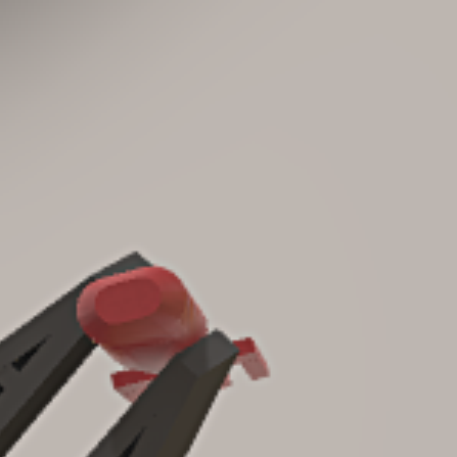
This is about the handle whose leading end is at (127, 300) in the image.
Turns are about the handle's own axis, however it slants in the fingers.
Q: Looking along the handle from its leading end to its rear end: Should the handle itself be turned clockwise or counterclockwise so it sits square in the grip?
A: counterclockwise
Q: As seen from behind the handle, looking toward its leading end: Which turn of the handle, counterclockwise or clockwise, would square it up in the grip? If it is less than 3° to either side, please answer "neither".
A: clockwise
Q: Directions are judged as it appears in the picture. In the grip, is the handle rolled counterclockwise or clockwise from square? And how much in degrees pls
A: clockwise, 31.4°
